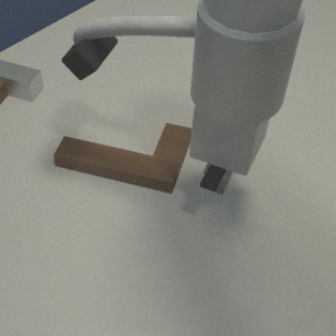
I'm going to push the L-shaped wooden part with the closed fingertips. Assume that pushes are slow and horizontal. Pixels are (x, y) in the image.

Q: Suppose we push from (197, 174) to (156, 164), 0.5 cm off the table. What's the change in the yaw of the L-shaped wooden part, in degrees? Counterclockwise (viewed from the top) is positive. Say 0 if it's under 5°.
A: 0
